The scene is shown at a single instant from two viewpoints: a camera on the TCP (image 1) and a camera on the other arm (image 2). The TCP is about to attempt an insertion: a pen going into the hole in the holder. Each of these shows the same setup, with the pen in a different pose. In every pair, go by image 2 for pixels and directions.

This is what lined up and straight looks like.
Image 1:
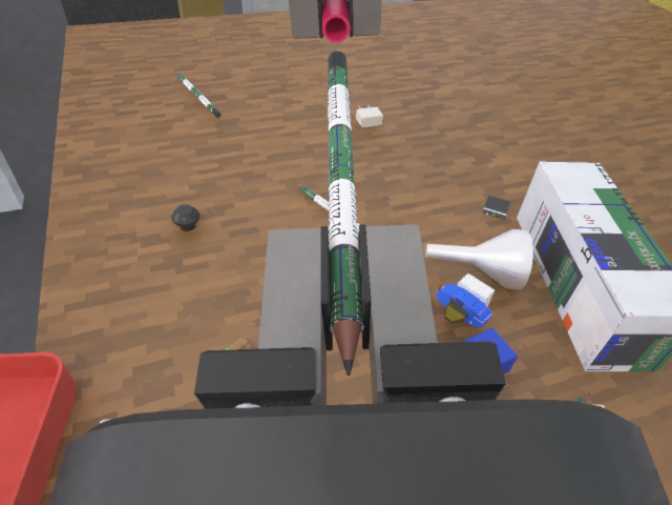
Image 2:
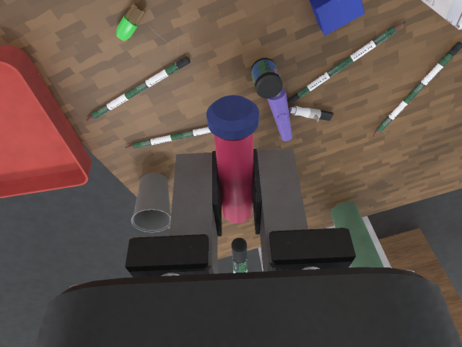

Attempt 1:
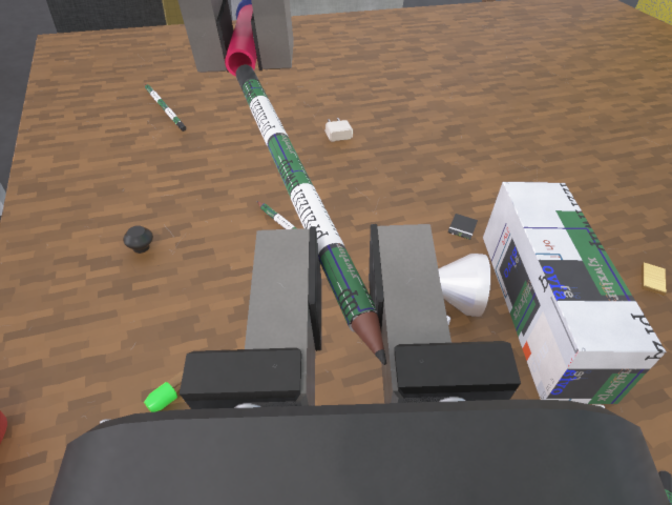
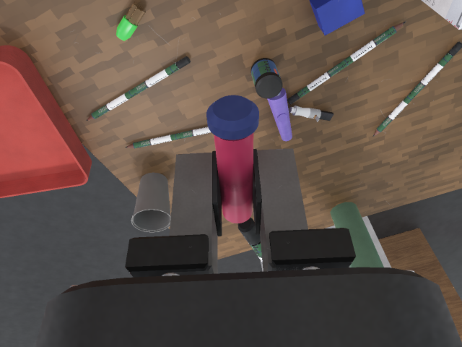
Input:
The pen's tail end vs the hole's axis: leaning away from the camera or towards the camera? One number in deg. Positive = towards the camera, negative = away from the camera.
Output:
0.4
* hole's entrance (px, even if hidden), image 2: (237, 210)
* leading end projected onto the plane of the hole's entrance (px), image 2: (244, 211)

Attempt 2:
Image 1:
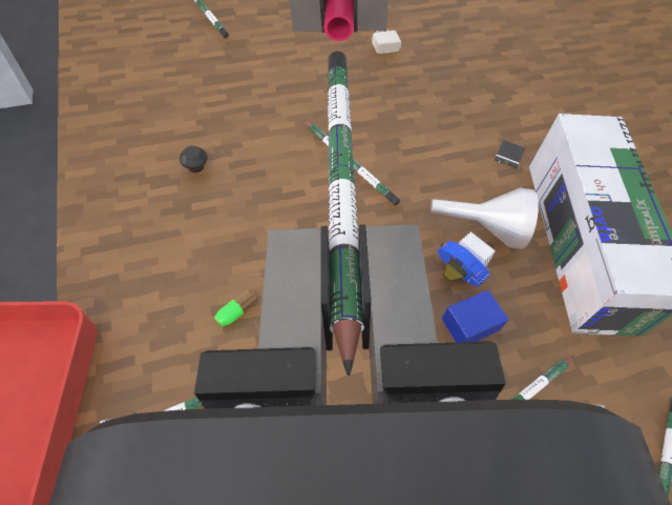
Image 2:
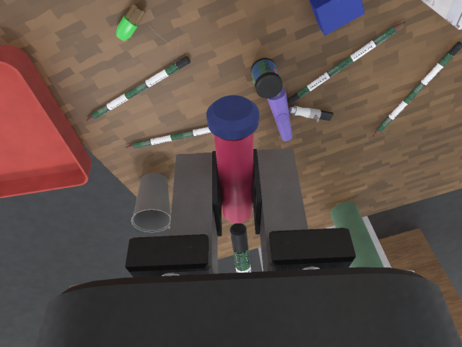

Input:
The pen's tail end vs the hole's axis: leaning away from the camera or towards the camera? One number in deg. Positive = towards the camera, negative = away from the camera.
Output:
12.4
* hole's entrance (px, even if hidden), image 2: (237, 210)
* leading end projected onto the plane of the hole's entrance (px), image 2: (236, 206)

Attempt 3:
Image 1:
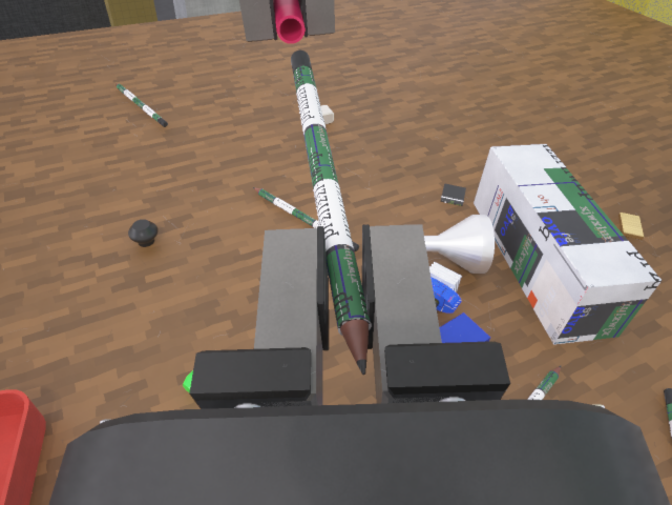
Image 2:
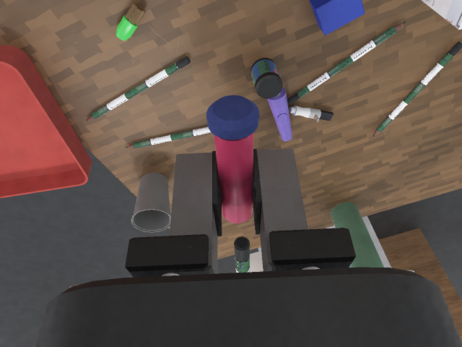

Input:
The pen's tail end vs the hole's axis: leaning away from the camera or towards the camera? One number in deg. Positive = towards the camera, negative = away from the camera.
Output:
-0.3
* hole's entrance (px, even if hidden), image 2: (237, 210)
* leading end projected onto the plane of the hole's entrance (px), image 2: (240, 210)
